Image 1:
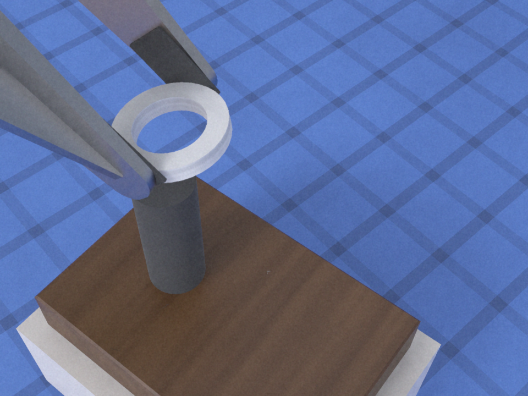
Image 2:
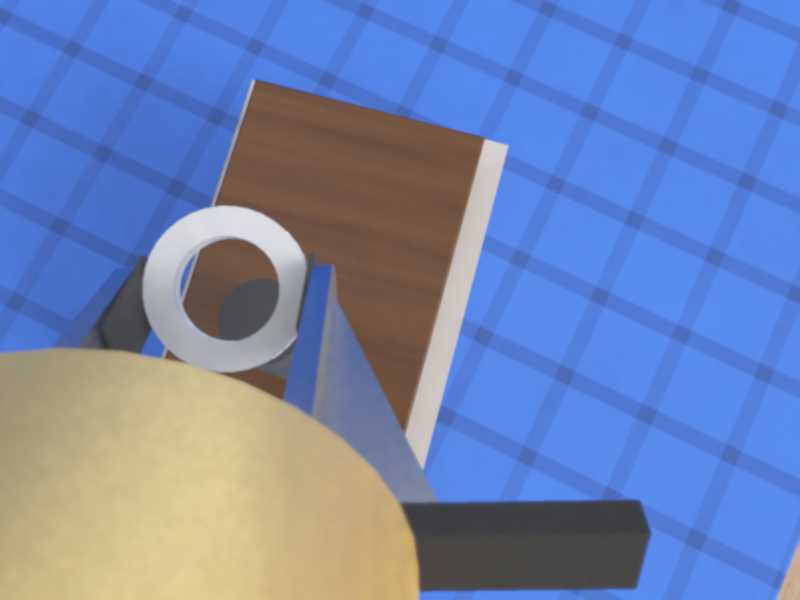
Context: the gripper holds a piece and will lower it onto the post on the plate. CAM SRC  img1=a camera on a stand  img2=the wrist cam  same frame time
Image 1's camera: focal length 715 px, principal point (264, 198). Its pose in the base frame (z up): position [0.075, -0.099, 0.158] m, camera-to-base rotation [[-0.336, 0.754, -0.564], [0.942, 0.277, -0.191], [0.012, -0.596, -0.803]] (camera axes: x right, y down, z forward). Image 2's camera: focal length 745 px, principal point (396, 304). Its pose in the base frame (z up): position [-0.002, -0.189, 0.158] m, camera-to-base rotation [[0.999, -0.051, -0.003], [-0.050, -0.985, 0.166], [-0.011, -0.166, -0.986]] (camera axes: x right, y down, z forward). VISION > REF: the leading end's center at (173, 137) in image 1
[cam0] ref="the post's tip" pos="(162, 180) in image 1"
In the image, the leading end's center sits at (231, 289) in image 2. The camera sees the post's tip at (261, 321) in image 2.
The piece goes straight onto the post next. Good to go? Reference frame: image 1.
Not yet. Swing the piece's rear end 8° to the right and 3° nearer to the camera, pivoting on its leading end. Move the piece 5 mm to the left. Then guide it straight on.
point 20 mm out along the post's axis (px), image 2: (241, 306)
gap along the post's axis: 17 mm
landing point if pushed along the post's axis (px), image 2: (249, 304)
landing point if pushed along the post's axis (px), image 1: (179, 177)
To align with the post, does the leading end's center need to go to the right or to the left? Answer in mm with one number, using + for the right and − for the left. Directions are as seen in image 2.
3
